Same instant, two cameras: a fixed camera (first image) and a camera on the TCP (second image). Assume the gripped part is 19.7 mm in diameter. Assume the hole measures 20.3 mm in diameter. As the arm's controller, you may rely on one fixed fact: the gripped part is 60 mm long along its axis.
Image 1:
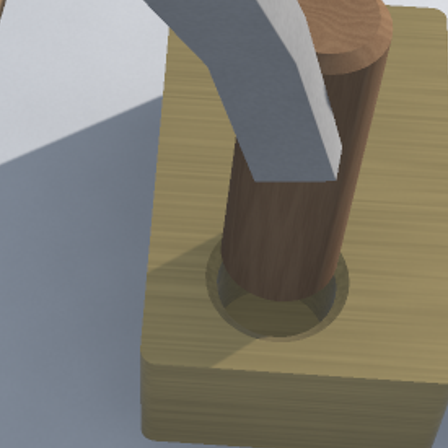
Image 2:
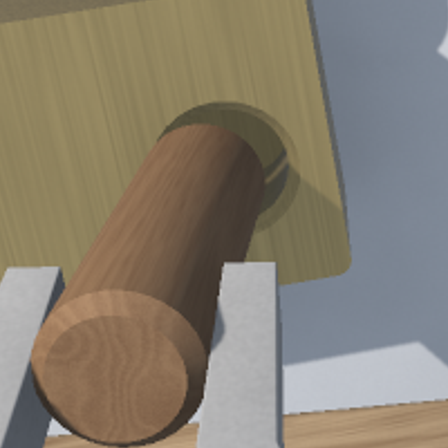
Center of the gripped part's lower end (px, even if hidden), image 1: (278, 259)
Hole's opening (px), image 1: (277, 278)
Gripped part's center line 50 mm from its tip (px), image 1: (315, 60)
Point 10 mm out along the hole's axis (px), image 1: (281, 247)
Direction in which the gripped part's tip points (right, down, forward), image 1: [-0.06, 0.61, 0.79]
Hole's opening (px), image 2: (225, 171)
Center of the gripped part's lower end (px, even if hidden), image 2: (205, 177)
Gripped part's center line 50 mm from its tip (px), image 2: (135, 333)
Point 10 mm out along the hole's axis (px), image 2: (221, 196)
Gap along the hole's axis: 0.9 mm
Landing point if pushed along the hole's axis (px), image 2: (206, 175)
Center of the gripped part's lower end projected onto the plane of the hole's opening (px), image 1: (277, 261)
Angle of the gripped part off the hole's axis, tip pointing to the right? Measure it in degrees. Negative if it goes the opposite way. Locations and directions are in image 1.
-2
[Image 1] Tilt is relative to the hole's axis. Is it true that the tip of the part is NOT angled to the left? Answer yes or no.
no
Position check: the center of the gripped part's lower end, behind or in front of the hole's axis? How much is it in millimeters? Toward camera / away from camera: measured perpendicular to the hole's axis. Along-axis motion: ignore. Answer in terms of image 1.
Behind, 3.2 mm
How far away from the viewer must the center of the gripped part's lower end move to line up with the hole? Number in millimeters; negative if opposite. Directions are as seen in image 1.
-3.2
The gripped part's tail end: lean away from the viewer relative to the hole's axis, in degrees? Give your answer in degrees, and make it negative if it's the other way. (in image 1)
4
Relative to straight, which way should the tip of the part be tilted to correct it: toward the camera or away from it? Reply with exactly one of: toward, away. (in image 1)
away
